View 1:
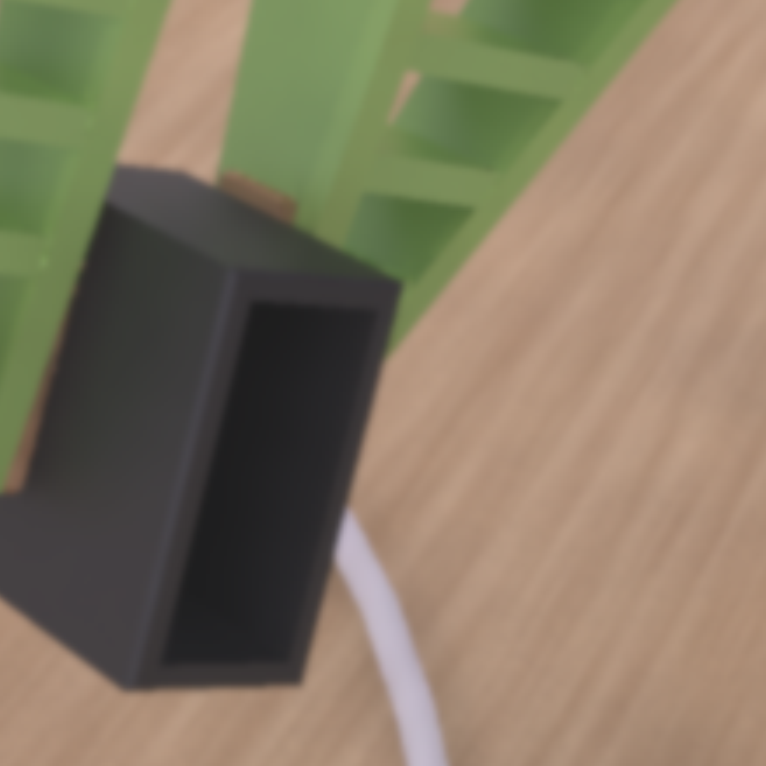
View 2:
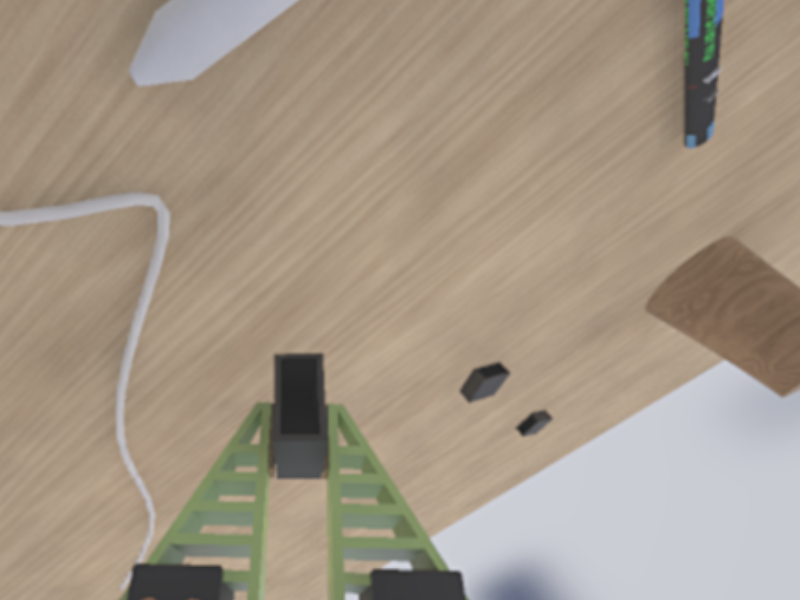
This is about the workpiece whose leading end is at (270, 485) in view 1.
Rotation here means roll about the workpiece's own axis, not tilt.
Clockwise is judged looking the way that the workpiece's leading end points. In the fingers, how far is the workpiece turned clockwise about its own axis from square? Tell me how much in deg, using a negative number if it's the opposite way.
2
